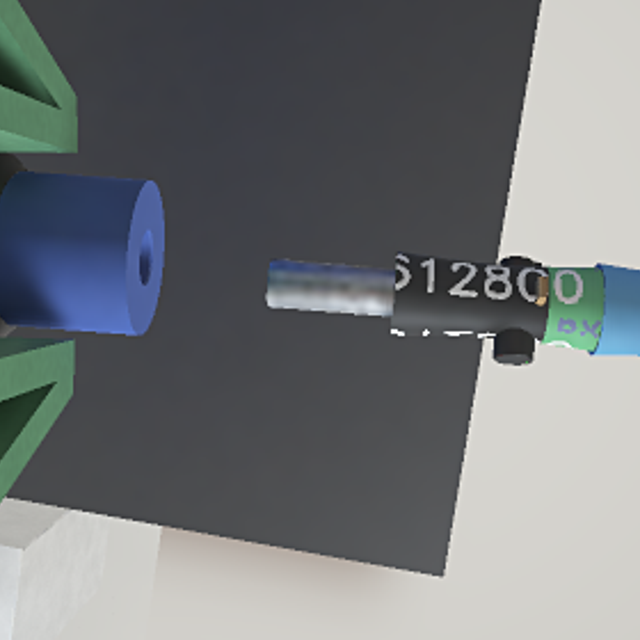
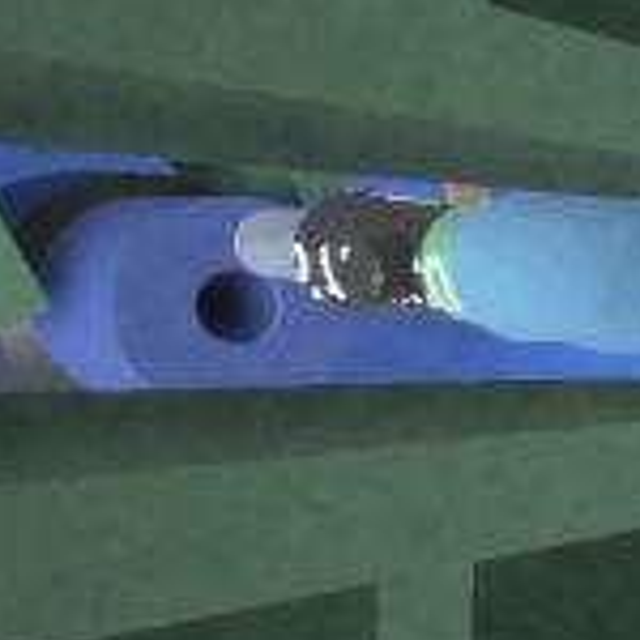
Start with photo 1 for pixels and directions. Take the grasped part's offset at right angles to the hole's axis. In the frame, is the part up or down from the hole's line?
It's down from the line in the frame.

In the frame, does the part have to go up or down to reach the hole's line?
It has to go up in the frame.

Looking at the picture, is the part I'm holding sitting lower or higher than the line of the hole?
lower

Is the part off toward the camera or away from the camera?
toward the camera

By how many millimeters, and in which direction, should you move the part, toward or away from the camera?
5.1 mm away from the camera
